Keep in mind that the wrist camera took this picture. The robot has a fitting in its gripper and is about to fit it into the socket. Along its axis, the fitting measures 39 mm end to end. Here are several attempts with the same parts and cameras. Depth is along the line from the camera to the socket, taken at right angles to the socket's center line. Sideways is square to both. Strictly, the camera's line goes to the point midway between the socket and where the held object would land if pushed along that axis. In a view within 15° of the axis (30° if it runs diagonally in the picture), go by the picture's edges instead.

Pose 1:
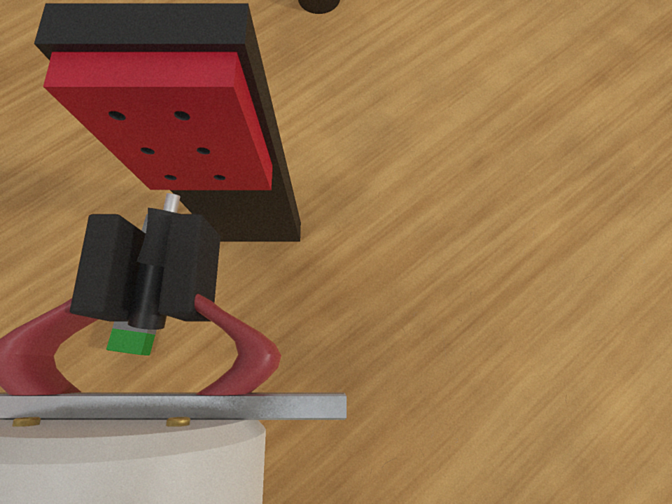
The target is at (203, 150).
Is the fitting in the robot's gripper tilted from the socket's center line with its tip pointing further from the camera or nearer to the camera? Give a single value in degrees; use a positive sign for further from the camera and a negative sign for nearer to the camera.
-18

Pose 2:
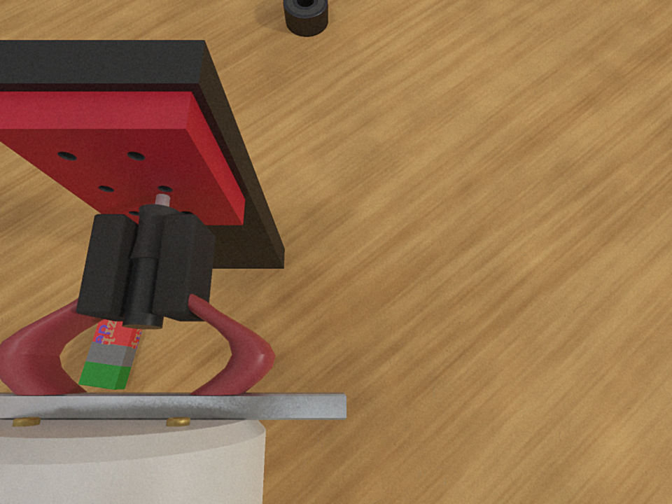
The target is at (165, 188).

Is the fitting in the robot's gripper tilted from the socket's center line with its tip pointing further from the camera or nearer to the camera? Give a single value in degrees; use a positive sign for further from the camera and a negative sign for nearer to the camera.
0

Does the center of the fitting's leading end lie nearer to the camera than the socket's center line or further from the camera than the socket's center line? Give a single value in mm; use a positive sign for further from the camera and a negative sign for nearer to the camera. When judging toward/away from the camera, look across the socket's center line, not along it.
2.7
